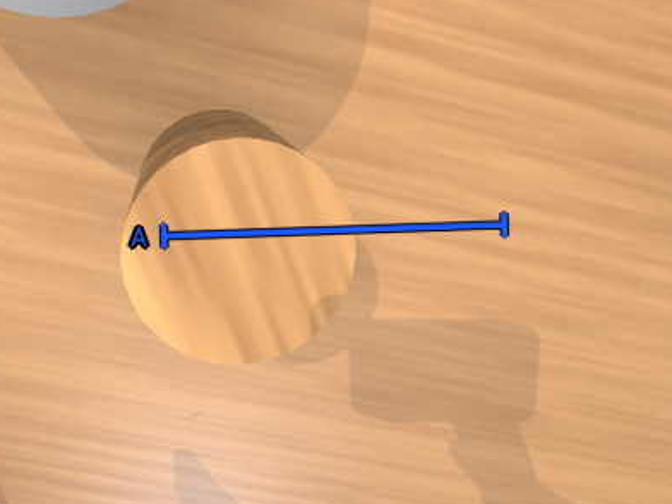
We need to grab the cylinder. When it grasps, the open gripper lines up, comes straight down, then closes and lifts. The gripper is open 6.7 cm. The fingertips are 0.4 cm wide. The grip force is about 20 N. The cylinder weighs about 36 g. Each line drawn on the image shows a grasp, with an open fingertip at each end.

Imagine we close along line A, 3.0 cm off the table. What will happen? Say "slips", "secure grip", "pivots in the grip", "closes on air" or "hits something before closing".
hits something before closing
